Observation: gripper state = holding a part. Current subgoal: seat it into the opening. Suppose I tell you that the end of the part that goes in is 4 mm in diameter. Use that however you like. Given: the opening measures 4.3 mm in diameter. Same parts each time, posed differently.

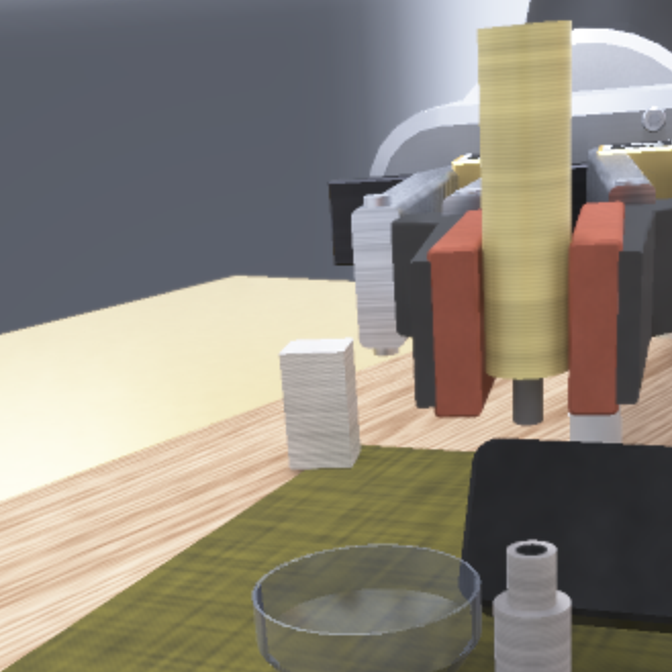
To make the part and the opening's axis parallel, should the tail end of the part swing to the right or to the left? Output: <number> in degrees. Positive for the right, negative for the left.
0
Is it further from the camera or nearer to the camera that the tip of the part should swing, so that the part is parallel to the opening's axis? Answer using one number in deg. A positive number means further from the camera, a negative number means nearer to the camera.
0
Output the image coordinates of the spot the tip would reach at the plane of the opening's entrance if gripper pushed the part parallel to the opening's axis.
(529, 554)
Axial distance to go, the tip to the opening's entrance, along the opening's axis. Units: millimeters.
19.3 mm

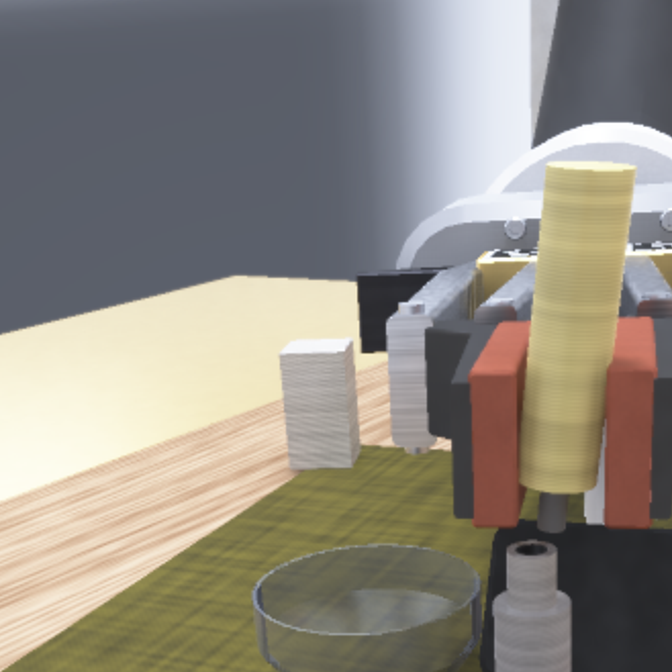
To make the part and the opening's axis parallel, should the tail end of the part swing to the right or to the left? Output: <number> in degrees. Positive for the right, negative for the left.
-6
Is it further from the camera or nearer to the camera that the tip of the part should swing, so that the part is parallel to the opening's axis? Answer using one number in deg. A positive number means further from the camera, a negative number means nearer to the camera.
-1
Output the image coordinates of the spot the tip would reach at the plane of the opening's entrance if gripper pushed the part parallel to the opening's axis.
(550, 547)
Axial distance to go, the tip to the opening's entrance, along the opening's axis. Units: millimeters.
3.0 mm

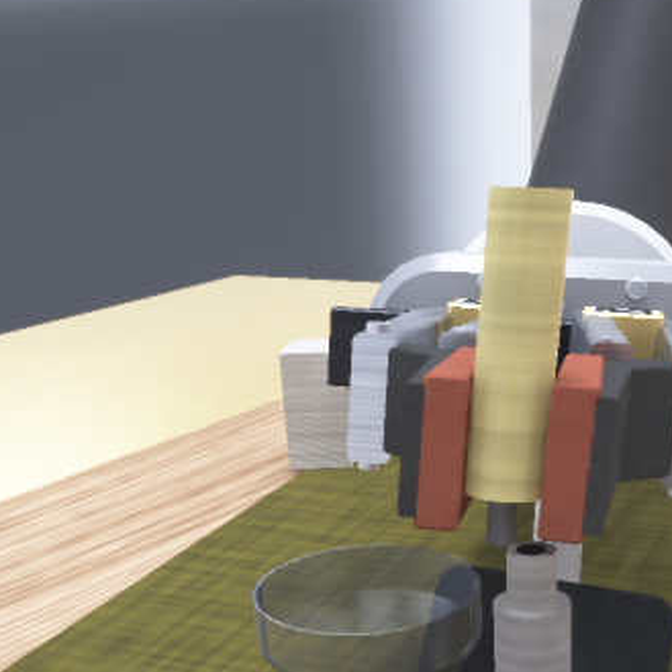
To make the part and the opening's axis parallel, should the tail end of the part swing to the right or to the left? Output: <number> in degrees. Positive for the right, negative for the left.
-6
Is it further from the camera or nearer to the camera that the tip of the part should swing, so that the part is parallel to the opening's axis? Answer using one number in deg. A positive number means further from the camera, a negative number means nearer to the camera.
7
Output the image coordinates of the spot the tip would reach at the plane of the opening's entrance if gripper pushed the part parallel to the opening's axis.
(498, 545)
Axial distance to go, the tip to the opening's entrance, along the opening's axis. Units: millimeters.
0.5 mm

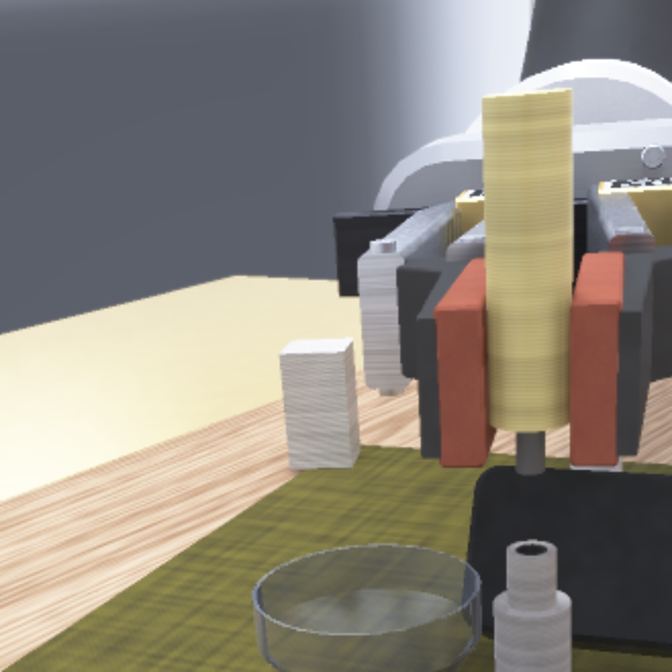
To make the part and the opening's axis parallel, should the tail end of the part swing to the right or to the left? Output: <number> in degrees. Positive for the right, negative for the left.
0
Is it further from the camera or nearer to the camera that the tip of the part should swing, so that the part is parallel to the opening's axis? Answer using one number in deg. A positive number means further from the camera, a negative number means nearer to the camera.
0
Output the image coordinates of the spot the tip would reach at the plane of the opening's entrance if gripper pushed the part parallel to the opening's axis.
(531, 549)
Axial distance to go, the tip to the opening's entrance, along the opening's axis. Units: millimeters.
11.8 mm

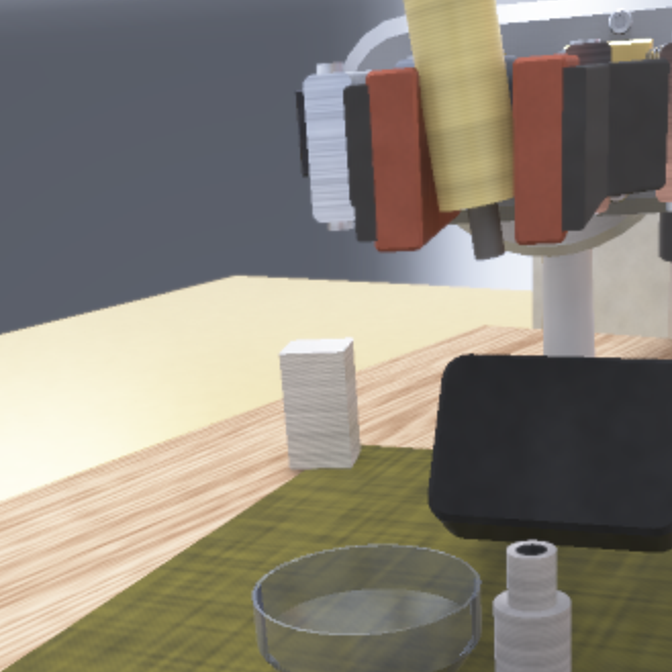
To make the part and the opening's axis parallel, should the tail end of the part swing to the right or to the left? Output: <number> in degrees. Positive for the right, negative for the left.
8
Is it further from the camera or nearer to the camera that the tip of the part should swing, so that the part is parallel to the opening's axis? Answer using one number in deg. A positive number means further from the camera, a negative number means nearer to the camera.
1
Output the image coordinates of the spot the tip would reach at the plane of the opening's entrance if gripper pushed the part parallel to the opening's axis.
(496, 539)
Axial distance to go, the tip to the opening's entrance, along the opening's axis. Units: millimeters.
40.3 mm

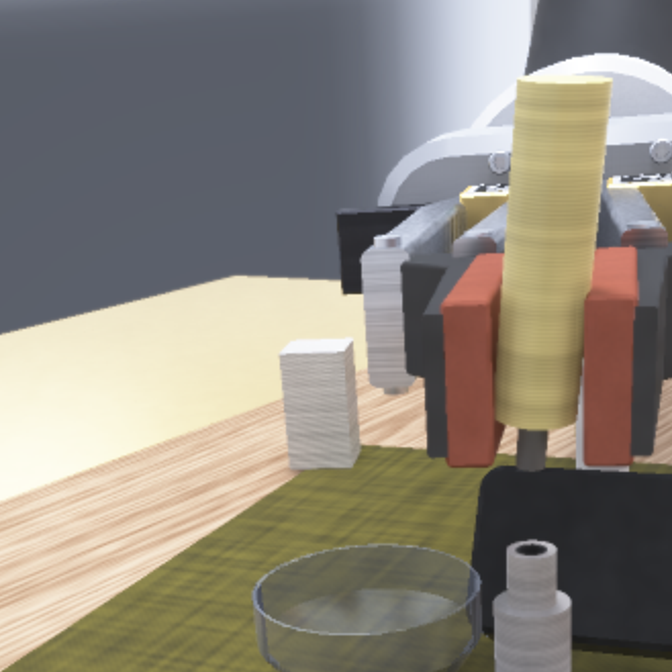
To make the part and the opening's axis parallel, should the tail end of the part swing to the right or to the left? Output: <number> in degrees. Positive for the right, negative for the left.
-5
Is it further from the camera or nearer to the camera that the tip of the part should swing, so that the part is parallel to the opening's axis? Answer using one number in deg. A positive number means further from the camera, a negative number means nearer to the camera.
-4
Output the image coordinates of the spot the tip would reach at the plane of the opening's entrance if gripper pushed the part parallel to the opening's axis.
(531, 557)
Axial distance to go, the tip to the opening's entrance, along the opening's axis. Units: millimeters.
13.4 mm

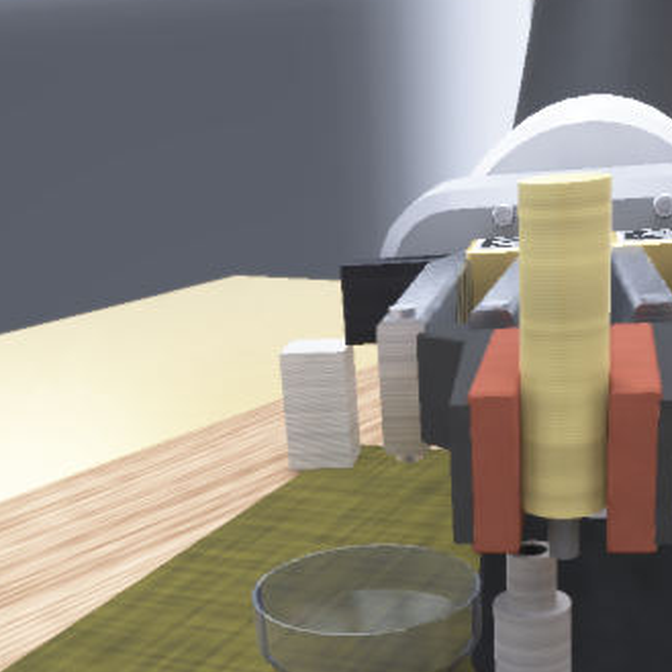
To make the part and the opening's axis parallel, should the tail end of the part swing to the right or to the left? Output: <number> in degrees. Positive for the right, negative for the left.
0
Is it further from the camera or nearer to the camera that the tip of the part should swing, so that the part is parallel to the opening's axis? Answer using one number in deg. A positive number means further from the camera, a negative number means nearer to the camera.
0
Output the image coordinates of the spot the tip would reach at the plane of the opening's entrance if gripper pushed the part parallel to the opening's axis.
(564, 569)
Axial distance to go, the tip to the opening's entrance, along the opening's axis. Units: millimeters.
2.2 mm
